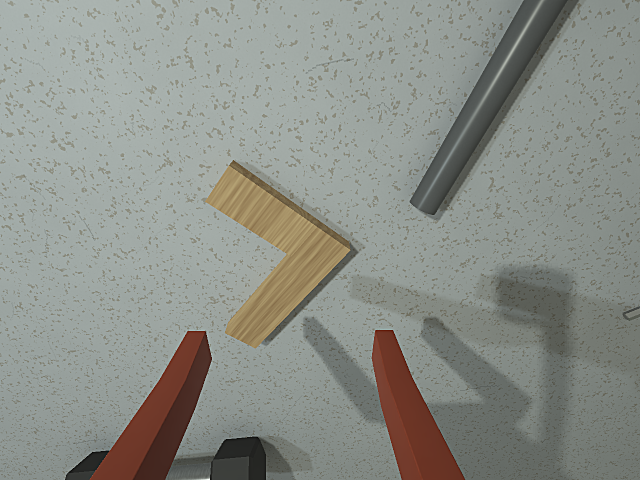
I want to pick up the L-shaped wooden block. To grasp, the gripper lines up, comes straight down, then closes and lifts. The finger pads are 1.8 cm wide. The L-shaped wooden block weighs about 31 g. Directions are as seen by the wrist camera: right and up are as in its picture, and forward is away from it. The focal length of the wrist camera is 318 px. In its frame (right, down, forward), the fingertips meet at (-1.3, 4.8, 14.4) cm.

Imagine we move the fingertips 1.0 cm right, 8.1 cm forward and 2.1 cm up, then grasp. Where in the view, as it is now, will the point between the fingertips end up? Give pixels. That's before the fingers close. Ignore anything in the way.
(315, 277)

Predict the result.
A finger hits the L-shaped wooden block on the way in.

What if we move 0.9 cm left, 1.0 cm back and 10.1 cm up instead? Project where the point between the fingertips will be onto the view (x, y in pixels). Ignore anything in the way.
(267, 113)

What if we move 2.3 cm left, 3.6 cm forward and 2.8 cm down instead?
(257, 373)
